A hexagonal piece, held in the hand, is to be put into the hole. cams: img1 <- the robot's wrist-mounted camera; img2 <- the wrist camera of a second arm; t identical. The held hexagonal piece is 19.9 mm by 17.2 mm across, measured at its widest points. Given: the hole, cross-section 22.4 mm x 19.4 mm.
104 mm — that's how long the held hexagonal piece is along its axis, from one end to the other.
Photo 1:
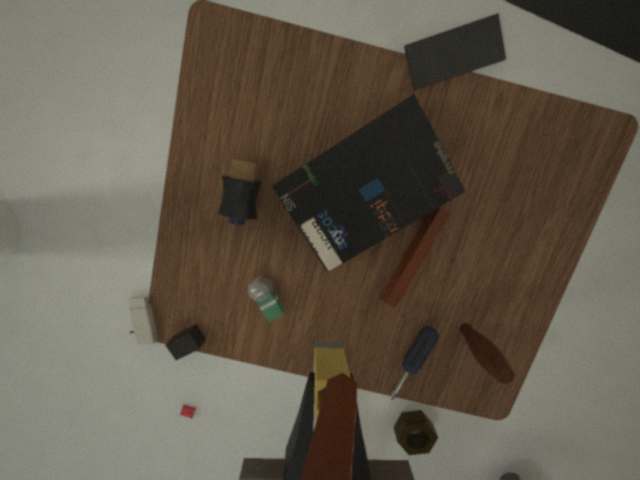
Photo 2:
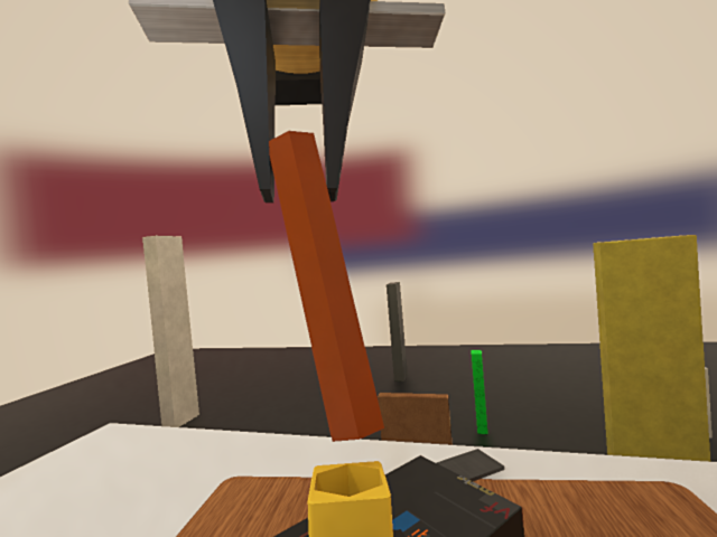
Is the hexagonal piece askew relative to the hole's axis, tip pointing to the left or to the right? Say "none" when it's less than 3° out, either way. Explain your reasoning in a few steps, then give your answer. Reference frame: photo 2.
Tip at [357, 430]
50 mm back along its center line: [324, 285]
If it were straight, that would be at [349, 281]
The difference has a component of 25.2 px to the left
At about 2.85 px/mm, that's 25.2 / 2.85 = 8.8 mm
Its rear end leans asin(8.8 / 50) = 10° that way, so its tip points to the right
=> right
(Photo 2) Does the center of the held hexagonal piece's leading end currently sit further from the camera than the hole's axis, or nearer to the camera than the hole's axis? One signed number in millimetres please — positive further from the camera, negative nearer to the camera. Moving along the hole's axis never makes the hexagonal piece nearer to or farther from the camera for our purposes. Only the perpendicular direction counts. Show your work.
Photo 2: tip at [357, 430], hole at [348, 478]
Photo 1: tip at [342, 389], hole at [333, 400]
Let g be the gap along the axis, d the offset away from photo 2's camera, and s the offset to the right in photo 2
s ≈ 3.8 mm
In photo 2 it looks 13.8 mm out along the axis: 0.93 g + 0.37 d - 0.01 s = 13.8
In photo 1 it looks -5.2 mm out along the axis: 0.5 g - 0.85 d + 0.14 s = -5.2
Solving: g = 9.9 mm, d = 12.6 mm
=> 12.6
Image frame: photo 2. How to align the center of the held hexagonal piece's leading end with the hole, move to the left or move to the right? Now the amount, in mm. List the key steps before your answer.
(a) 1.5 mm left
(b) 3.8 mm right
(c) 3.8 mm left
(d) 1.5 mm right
Tip at [357, 430], hole at [348, 478]
Gap along the axis ≈ 9.8 mm
Pushed straight in, it lands at [359, 461]
Its miss has a component of 12.0 px to the right
Scale that way ≈ 3.2 px/mm
Offset = 12.0 / 3.2 = 3.8 mm
=> c
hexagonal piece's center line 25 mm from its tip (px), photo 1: [338, 414]
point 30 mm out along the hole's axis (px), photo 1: [337, 433]
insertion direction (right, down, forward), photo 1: [-0.02, -0.07, 1.00]
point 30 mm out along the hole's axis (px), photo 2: [342, 374]
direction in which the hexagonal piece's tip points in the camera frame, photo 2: [0.23, 0.96, -0.14]
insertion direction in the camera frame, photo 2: [0.06, 0.99, -0.14]
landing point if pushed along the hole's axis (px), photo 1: [340, 380]
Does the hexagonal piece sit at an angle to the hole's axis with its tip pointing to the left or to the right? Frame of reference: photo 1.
right
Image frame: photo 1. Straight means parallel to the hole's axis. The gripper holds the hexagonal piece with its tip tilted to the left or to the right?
The tip is tilted to the right.
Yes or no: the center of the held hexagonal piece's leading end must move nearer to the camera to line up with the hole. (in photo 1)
no
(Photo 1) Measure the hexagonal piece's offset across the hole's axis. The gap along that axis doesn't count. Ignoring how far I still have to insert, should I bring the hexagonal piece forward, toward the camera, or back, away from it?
I should bring it back.
